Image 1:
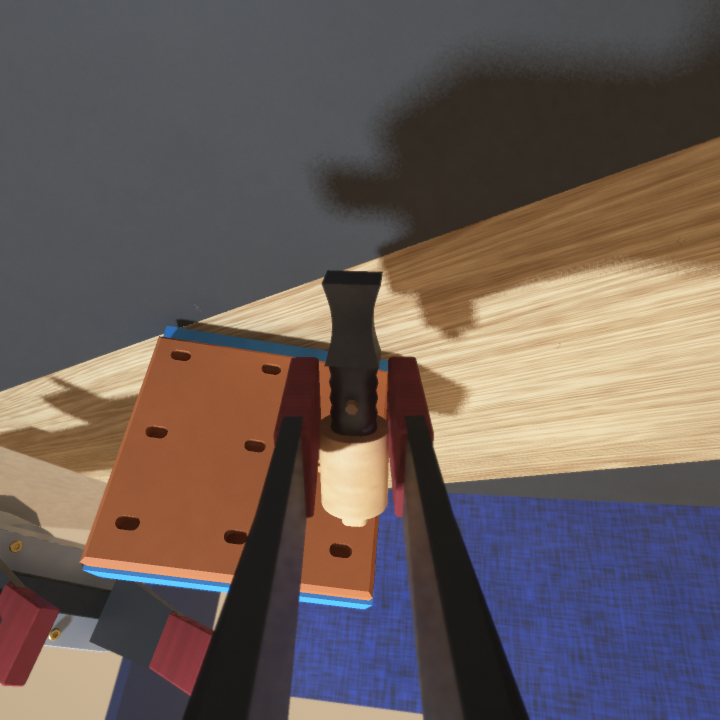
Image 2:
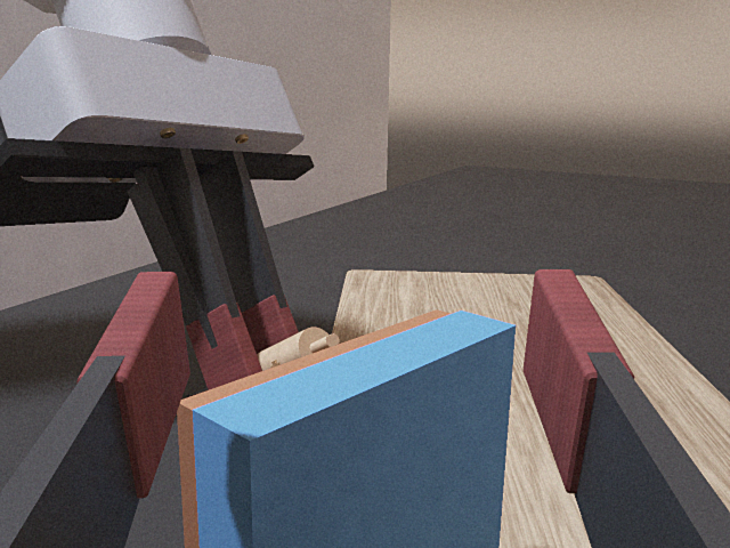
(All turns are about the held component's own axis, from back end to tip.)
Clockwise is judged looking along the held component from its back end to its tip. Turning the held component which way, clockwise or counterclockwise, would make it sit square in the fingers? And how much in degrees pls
6° counterclockwise

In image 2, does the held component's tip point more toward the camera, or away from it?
toward

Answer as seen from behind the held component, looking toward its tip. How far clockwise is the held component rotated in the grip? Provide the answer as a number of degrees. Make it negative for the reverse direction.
6

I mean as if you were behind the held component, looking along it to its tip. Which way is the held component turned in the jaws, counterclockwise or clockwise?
clockwise
